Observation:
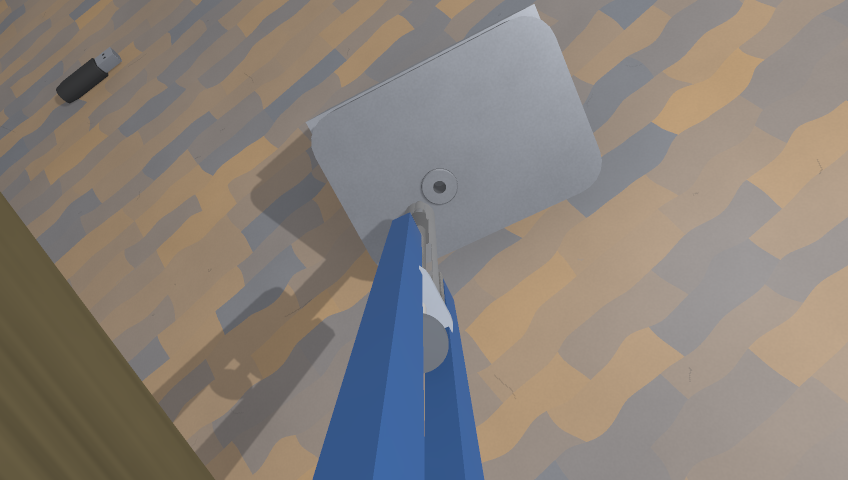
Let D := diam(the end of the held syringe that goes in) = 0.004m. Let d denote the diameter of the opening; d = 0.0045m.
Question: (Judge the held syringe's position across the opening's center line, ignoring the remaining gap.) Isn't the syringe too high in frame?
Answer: No
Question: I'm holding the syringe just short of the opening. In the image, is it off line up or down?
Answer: down
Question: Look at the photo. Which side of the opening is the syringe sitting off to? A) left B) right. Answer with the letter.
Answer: A
